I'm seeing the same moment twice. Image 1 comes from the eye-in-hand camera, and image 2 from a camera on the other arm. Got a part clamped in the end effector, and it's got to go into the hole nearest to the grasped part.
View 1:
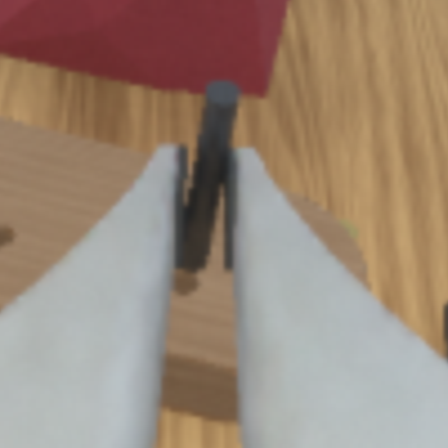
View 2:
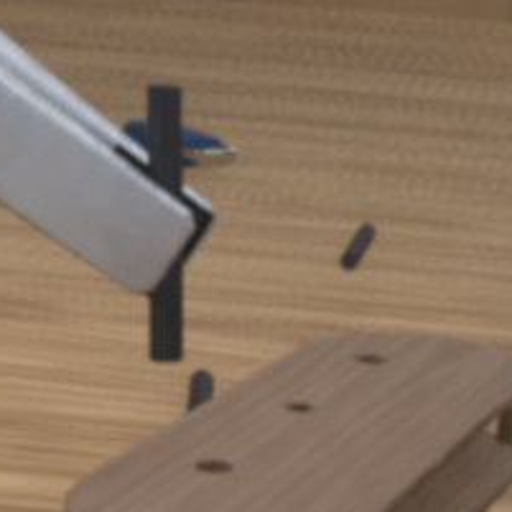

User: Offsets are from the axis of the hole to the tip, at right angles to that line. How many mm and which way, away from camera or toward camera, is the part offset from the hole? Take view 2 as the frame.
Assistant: 2 mm away from the camera.
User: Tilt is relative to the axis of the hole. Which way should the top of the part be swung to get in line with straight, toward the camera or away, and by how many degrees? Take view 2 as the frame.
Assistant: Toward the camera, 2°
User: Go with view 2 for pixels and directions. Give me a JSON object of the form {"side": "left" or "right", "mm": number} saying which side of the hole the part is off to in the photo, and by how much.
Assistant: {"side": "left", "mm": 7}
